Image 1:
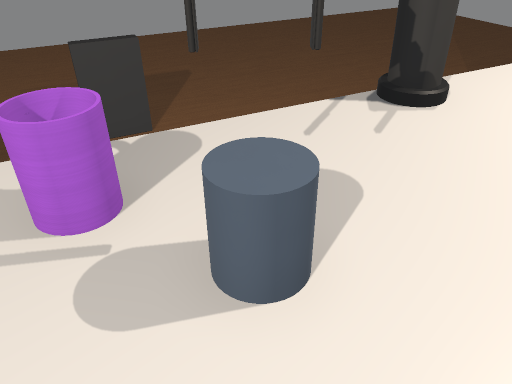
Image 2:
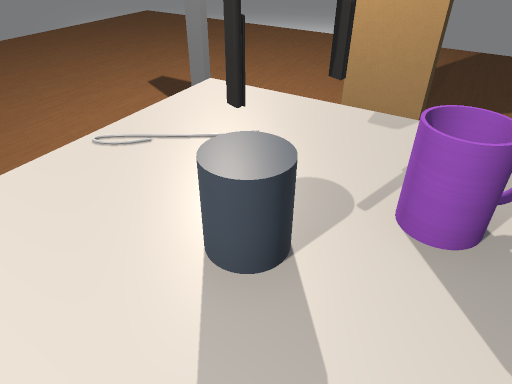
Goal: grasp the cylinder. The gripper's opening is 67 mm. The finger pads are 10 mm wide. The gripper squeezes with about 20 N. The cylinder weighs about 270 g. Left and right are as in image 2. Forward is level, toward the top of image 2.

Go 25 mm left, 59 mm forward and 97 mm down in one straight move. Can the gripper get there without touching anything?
No.
